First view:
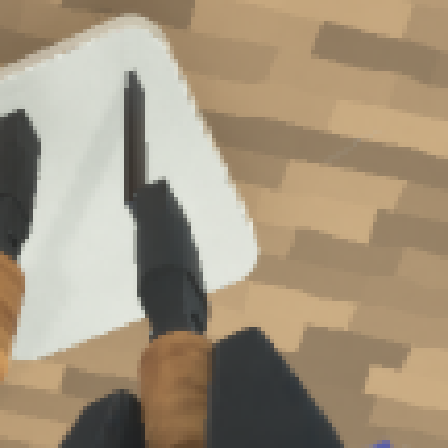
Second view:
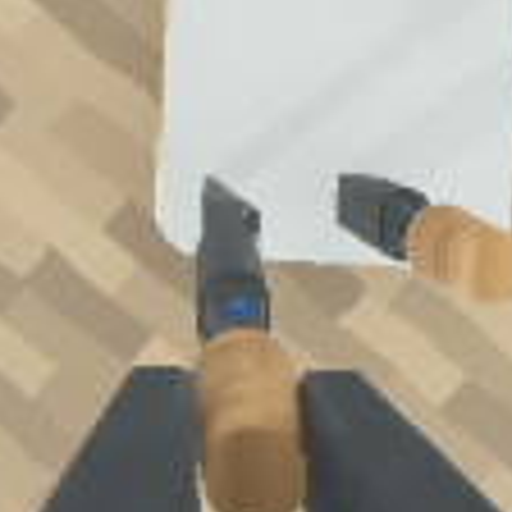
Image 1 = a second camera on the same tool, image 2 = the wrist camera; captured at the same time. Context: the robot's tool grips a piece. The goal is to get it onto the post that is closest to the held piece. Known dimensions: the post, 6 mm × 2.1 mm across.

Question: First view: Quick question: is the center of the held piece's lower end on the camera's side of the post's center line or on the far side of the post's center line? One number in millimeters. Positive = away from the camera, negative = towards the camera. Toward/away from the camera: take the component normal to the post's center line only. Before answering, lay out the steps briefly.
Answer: Leading end at (161, 208), post at (136, 215)
Gap along the axis ≈ 2.0 mm
Pushed straight on, it lands at (161, 203)
Its miss has a component of 11.5 px towards the camera
Scale that way ≈ 4.8 px/mm
Offset = 11.5 / 4.8 = 2.4 mm
Final answer: -2.4
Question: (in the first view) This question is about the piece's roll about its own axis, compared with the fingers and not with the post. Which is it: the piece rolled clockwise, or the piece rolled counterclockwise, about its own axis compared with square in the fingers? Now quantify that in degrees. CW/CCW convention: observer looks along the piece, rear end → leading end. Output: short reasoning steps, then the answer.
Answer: Across its leading end, its midline runs from (145, 216) to (177, 200)
Square in the fingers, that would run from (145, 216) to (177, 200)
So it's rolled about 0°
Final answer: 0°
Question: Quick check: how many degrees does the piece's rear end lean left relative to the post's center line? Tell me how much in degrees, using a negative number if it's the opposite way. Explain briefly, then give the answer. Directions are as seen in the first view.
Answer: Leading end at (161, 208)
50 mm back along its center line: (176, 320)
If it were straight, that would be at (169, 366)
The difference has a component of 7.7 px right
At about 6.76 px/mm, that's 7.7 / 6.76 = 1.1 mm
Its rear end leans asin(1.1 / 50) = 1° that way, so its leading end points left
Final answer: -1
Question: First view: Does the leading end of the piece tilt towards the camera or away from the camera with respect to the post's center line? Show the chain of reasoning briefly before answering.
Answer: If it were straight, the piece would be seen about 28° from end-on
It's seen about 19° from end-on
Its rear end leans 28 - 19 = 9° towards the camera, so its leading end points away from the camera
Final answer: away
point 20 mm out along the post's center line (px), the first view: (137, 270)
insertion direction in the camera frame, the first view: [0.01, -0.46, 0.89]
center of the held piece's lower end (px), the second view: (222, 232)
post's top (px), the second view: (253, 230)
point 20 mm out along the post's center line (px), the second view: (273, 247)
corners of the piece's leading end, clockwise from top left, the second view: (202, 199), (244, 200), (242, 265), (200, 264)
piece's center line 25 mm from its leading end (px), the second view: (228, 277)
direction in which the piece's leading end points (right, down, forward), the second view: [0.00, -0.21, 0.98]
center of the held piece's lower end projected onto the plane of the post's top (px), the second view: (220, 231)
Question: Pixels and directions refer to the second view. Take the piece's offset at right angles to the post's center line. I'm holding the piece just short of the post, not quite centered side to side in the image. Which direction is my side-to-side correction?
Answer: Rightward.
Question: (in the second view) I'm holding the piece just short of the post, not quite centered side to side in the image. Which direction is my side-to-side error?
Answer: Leftward.
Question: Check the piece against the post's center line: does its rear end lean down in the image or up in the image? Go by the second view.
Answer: down
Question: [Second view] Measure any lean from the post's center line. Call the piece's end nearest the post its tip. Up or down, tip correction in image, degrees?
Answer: Down 7°
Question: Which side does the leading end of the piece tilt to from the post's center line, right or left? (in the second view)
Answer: right
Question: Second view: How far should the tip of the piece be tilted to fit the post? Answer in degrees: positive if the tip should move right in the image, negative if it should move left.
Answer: -5°
